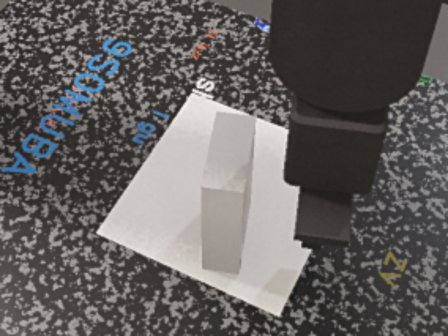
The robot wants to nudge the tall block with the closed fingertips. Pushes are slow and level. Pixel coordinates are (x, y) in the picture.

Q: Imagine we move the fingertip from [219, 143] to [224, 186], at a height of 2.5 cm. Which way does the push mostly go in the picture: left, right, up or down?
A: down

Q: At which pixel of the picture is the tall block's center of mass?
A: [228, 195]

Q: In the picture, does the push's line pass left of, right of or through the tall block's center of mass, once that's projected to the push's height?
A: Through it

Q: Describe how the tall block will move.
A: It slides along with almost no turn.
